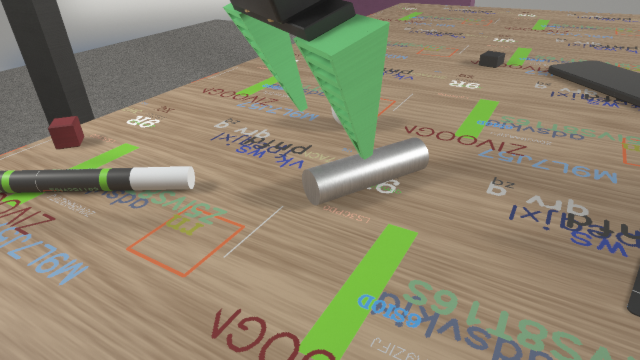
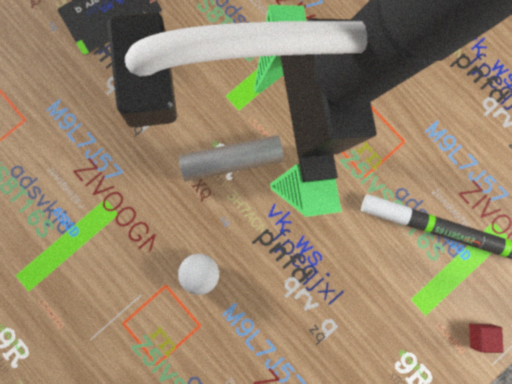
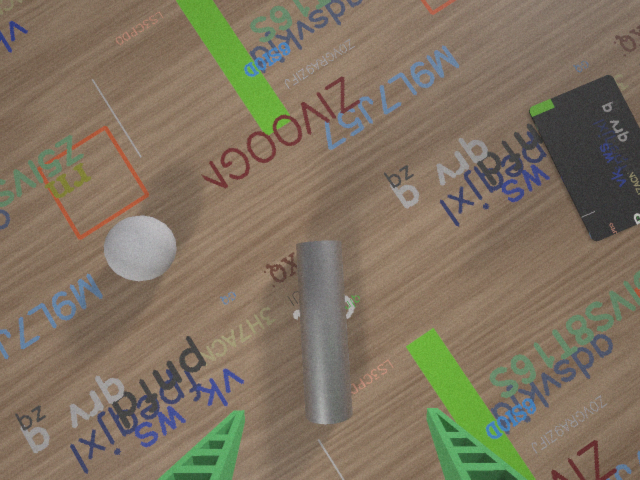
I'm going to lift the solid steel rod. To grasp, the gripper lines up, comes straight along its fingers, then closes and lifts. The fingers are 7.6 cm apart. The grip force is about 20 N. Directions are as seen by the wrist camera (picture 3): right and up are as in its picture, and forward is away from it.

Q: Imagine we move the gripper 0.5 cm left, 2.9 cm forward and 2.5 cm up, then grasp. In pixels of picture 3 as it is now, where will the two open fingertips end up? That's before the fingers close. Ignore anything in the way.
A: [246, 337] and [398, 335]

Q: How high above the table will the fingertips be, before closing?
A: 2.4 cm

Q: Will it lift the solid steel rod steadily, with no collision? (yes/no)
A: no

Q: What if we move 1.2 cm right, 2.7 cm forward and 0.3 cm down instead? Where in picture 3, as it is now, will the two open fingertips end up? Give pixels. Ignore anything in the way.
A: [279, 396] and [434, 394]

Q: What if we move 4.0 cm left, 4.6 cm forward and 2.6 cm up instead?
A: [187, 327] and [327, 325]

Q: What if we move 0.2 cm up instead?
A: [244, 410] and [426, 408]

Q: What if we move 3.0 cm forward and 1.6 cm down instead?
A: [257, 418] and [409, 416]

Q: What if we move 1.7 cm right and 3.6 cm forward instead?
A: [291, 382] and [439, 380]
